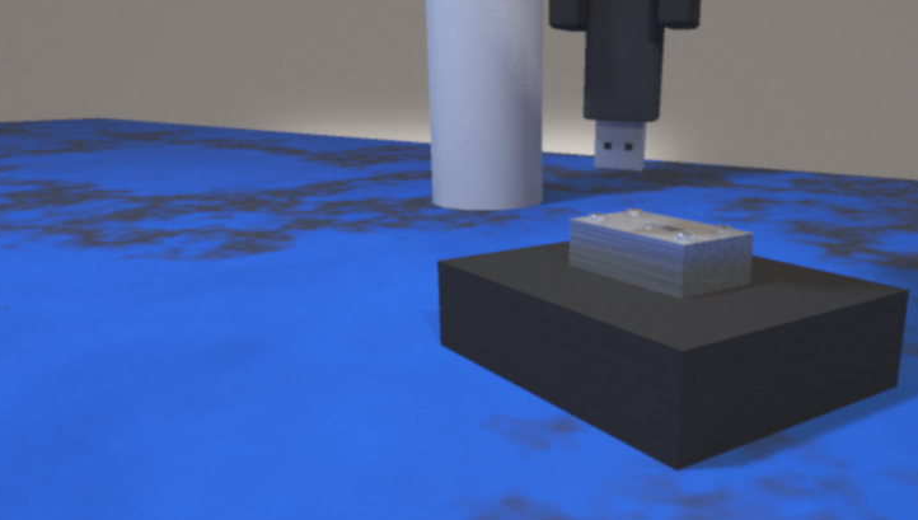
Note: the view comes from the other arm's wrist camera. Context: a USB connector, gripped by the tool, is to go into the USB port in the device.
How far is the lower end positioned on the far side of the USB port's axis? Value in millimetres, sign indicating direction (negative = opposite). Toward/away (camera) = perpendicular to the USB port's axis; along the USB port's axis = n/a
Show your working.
Lower end at [618, 168], USB port at [662, 227]
Gap along the axis ≈ 16.7 mm
Pushed straight in, it lands at [617, 234]
Its miss has a component of 7.7 px toward the camera
Scale that way ≈ 0.71 px/mm
Offset = 7.7 / 0.71 = 10.8 mm
Answer: -10.8
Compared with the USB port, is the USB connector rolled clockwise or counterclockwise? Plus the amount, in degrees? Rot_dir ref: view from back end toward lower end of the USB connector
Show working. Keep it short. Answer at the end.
Across its lower end, its midline runs from [595, 167] to [642, 169]
Matched to the USB port, that would run from [603, 165] to [634, 171]
So it's rolled about 37° counterclockwise
Answer: Counterclockwise, 37°
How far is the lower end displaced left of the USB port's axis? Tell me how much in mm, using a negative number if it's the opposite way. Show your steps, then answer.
Lower end at [618, 168], USB port at [662, 227]
Gap along the axis ≈ 16.7 mm
Pushed straight in, it lands at [617, 234]
Its miss has a component of 45.0 px left
Scale that way ≈ 3.85 px/mm
Offset = 45.0 / 3.85 = 11.7 mm
Answer: 11.7
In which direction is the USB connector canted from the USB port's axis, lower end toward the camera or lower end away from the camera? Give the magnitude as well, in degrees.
Away, 1°
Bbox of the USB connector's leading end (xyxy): [593, 166, 644, 171]
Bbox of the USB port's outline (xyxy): [639, 222, 685, 231]
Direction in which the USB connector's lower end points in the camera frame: [-0.01, 0.95, 0.30]
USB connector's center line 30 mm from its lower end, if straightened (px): [621, 43]
